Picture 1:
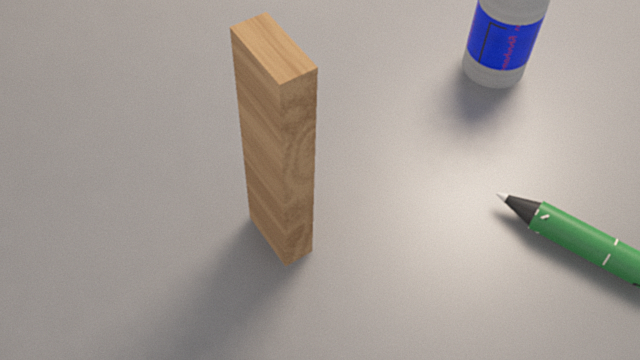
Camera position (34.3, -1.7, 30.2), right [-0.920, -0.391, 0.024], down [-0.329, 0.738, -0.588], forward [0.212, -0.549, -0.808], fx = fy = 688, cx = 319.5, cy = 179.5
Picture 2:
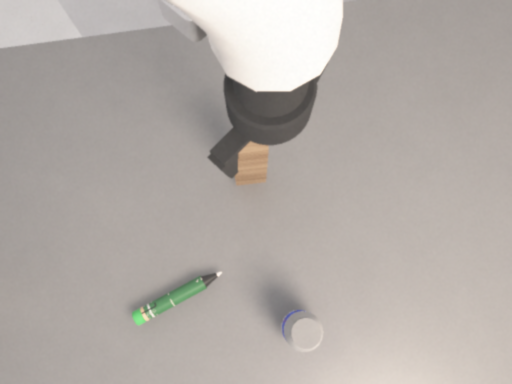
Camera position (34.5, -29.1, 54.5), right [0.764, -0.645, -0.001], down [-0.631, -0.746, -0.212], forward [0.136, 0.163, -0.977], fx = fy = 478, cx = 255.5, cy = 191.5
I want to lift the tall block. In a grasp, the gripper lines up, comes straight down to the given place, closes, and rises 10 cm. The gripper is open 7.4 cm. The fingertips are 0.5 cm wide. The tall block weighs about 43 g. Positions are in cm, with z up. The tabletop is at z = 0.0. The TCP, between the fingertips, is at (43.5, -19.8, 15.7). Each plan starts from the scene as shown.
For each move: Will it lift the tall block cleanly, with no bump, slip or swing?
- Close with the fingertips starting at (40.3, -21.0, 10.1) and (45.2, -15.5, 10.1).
Yes.
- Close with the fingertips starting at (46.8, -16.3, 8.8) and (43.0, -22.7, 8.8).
No.
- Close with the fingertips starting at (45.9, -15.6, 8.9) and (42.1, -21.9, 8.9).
Yes.
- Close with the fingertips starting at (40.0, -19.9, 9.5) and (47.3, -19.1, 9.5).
No.
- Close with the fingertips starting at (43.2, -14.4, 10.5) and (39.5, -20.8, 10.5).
Yes.
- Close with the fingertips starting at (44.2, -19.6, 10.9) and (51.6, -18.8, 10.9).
No.
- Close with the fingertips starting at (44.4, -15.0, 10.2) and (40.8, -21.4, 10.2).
Yes.
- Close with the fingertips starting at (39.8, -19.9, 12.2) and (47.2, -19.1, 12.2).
No.
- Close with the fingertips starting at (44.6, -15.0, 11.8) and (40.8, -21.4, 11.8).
Yes.
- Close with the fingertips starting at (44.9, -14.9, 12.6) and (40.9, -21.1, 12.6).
Yes.
